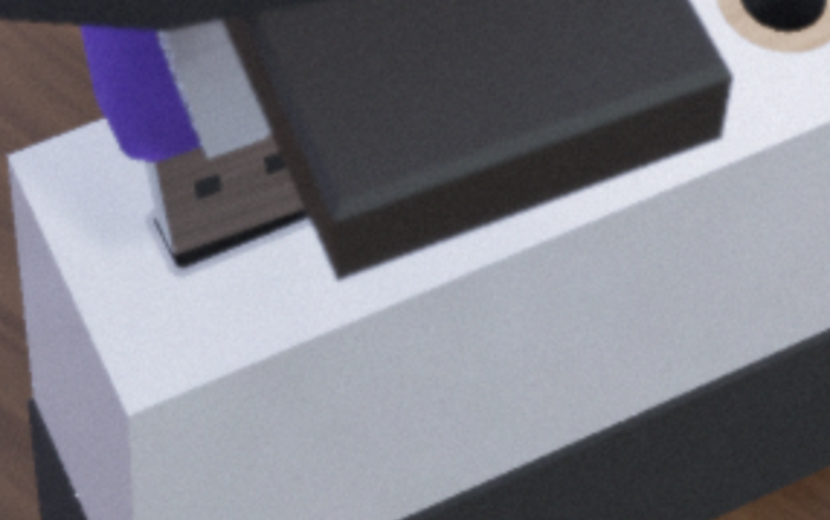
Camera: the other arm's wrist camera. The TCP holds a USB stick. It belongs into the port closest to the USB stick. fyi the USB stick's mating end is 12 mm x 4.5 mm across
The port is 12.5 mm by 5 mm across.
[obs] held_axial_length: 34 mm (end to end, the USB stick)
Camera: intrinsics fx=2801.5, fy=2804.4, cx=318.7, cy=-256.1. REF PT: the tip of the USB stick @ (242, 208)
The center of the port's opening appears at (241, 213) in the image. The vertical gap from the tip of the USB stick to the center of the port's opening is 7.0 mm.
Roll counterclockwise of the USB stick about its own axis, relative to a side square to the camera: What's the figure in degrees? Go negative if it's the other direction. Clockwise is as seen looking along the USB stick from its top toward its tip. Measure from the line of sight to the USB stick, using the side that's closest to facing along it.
13
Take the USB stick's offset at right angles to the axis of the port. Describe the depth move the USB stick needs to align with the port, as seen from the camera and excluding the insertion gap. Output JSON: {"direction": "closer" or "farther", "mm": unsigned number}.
{"direction": "farther", "mm": 3.6}
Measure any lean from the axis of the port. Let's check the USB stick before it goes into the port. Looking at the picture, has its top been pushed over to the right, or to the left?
Left
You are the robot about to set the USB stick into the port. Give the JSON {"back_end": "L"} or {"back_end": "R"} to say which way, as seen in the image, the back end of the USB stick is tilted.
{"back_end": "L"}
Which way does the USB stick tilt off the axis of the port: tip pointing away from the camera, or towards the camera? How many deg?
towards, 14°
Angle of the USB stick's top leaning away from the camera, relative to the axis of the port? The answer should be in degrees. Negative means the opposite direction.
14
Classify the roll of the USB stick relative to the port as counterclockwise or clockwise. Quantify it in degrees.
clockwise, 4°
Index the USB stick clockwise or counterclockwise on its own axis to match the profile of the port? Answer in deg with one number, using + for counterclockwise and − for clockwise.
4
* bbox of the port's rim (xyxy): [151, 157, 330, 271]
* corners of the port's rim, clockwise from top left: (151, 217), (301, 157), (330, 210), (178, 271)
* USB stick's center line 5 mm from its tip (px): (233, 160)
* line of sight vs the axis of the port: 30°
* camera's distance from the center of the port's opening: 21.4 cm
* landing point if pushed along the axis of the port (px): (241, 256)
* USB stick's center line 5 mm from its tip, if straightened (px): (242, 173)
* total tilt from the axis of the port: 16°
